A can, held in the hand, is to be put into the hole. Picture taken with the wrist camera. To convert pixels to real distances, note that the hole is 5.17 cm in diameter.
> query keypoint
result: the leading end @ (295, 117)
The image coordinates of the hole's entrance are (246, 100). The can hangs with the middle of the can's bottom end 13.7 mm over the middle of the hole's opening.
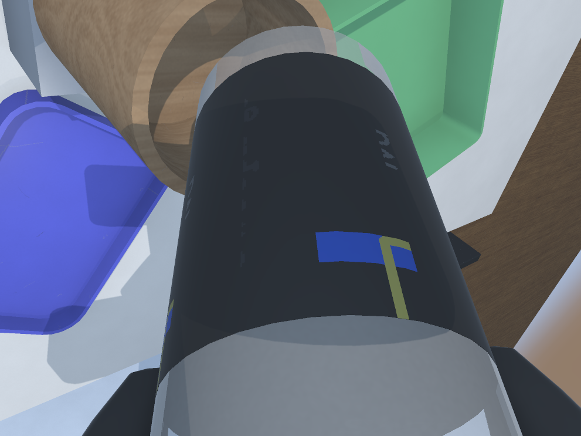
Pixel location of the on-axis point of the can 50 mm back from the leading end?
(313, 287)

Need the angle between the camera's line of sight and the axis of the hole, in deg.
41°

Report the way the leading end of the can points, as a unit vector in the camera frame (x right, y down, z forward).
[-0.04, -0.72, 0.69]

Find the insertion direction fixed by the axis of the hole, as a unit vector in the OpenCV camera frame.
[-0.57, -0.56, 0.60]

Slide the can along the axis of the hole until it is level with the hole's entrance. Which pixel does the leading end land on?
(264, 94)

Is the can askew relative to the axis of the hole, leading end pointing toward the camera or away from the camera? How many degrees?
away, 22°

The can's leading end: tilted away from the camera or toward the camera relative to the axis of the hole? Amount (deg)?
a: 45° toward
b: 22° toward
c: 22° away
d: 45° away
c

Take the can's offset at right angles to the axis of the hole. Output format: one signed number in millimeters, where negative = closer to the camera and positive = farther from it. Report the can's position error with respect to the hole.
4

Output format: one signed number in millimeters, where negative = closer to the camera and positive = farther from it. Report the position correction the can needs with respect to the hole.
-4

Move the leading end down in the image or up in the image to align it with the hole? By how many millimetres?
down, 4 mm

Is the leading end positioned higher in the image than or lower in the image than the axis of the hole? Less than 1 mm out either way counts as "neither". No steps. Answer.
higher

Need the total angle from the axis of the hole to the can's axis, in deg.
33°

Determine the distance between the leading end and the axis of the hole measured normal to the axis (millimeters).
5 mm
